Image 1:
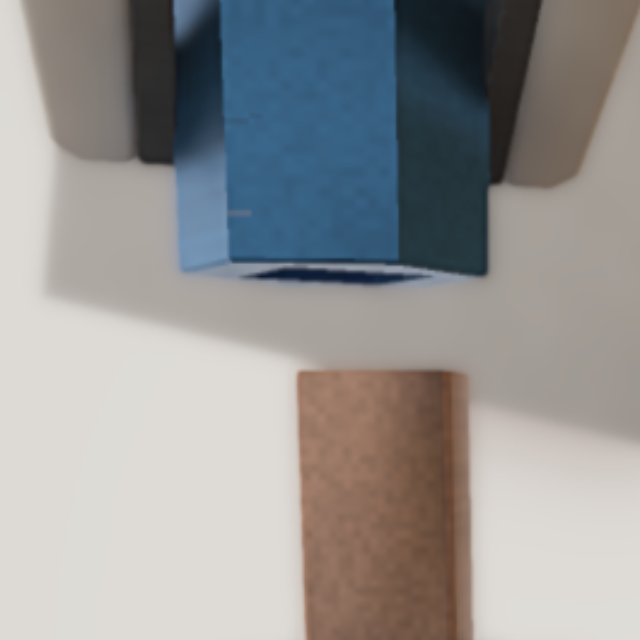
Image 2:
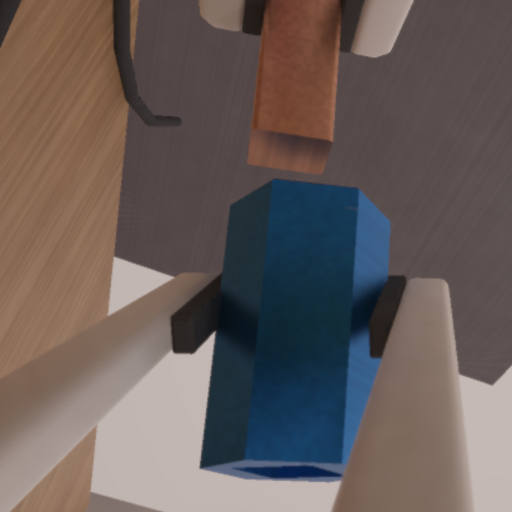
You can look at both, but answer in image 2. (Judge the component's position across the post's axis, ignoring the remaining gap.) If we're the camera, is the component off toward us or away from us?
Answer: away from us

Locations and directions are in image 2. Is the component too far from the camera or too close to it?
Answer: Too far from the camera, by 3.4 mm.

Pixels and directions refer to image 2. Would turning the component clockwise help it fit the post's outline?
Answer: Yes.

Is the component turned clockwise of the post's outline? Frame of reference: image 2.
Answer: No.

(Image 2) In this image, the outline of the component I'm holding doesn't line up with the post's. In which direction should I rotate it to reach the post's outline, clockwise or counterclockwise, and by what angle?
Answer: Clockwise, 34°.

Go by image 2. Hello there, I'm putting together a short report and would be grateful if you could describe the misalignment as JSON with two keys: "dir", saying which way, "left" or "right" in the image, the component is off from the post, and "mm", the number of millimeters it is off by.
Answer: {"dir": "right", "mm": 3.4}
